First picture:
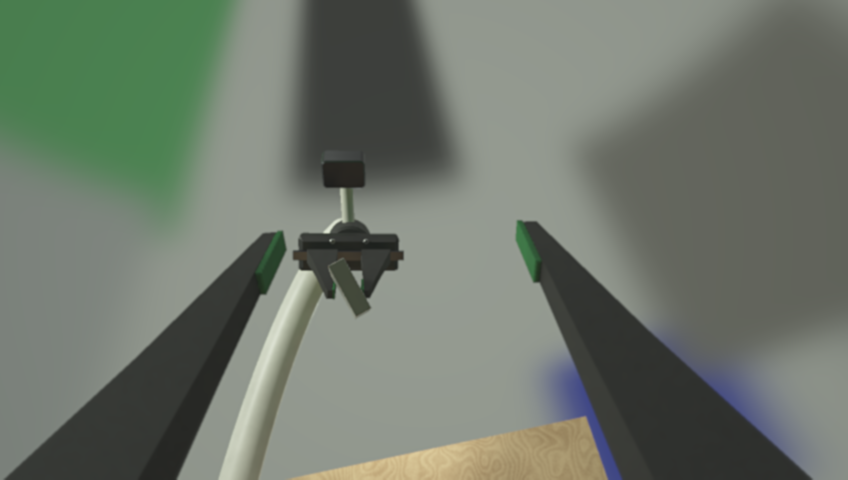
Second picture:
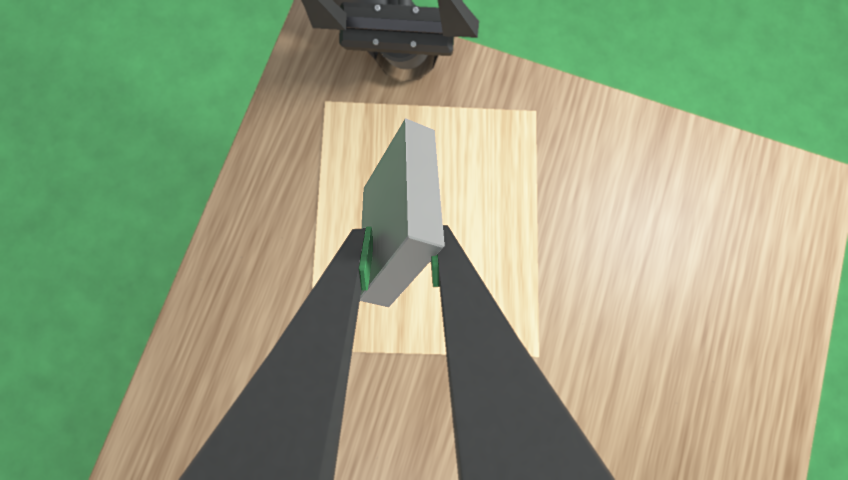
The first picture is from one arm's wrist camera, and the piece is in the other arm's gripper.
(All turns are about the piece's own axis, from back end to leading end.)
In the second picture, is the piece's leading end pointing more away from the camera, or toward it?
away
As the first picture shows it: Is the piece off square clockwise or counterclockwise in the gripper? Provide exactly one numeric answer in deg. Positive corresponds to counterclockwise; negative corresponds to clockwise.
29
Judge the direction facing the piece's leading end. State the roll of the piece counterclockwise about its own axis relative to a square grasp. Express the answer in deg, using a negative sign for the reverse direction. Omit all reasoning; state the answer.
29
